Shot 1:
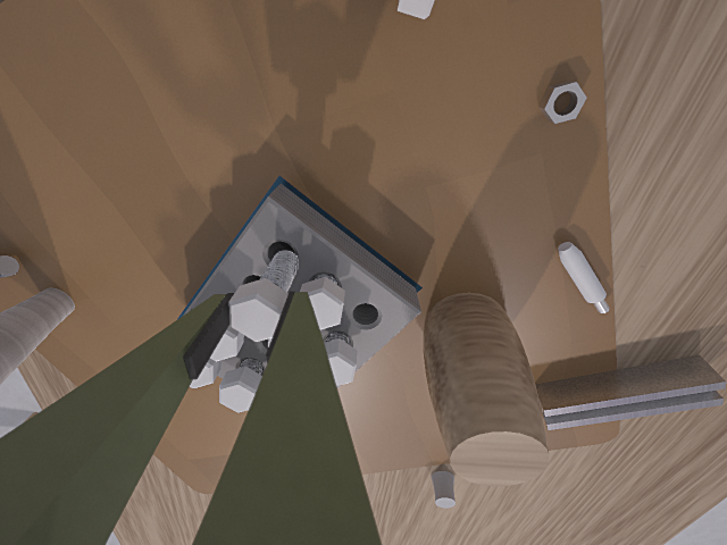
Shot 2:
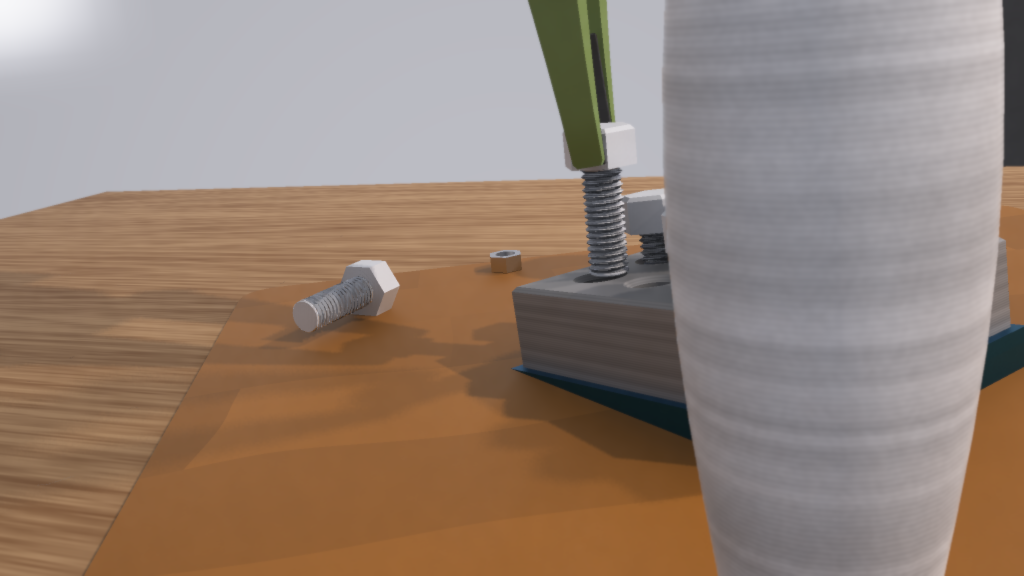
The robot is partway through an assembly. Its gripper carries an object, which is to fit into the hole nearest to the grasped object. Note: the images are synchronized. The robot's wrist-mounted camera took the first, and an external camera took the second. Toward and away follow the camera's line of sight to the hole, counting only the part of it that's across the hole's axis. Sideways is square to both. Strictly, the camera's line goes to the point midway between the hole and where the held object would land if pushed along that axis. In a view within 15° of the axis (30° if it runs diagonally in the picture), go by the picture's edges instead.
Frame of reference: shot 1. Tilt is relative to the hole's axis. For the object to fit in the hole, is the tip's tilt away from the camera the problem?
No
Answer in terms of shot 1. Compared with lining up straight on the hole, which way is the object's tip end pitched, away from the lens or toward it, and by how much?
Toward the lens, 5°
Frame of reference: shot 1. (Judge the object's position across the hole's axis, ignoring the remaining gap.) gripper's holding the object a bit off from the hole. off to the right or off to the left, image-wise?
to the right
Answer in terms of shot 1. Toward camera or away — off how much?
0.7 mm away from the camera.
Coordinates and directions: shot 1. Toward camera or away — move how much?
0.7 mm toward the camera.
